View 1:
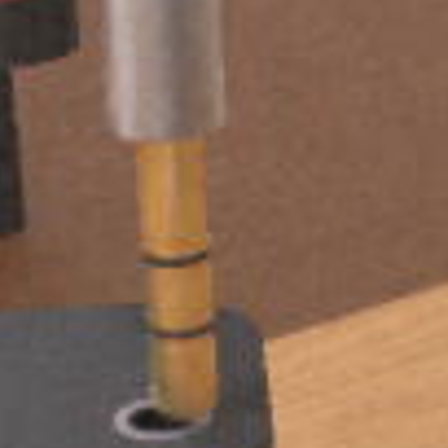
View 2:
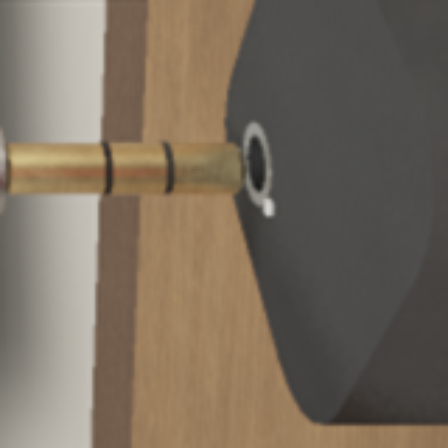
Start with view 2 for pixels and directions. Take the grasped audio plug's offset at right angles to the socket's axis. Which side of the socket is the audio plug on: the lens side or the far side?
the far side
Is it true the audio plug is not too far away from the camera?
No
